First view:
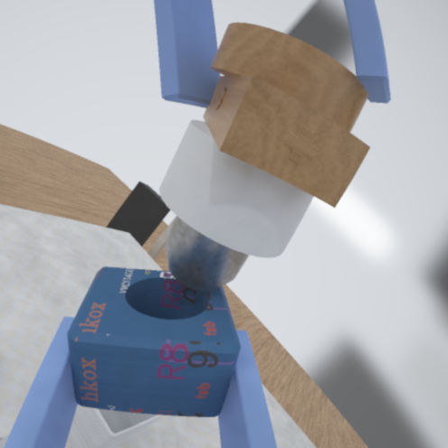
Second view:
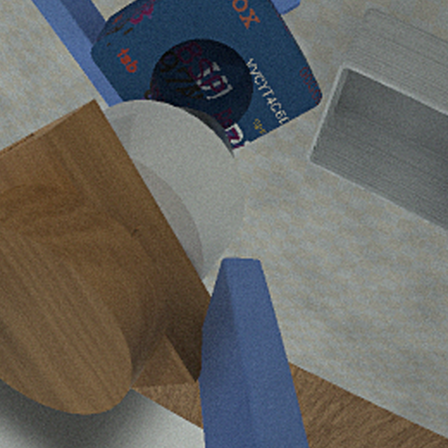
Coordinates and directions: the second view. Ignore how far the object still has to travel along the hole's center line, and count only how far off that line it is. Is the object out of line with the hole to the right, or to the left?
left
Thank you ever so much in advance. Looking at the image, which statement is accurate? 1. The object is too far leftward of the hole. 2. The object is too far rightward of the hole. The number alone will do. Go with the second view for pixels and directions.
1
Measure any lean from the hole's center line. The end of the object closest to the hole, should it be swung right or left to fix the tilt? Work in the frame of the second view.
It should be swung left.
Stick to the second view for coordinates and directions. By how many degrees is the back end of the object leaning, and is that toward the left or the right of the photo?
20°, toward the left.
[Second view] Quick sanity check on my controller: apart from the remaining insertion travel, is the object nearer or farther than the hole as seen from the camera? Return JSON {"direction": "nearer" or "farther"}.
{"direction": "farther"}
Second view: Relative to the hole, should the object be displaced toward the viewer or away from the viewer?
Toward the viewer
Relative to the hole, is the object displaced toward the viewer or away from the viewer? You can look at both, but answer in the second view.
Away from the viewer
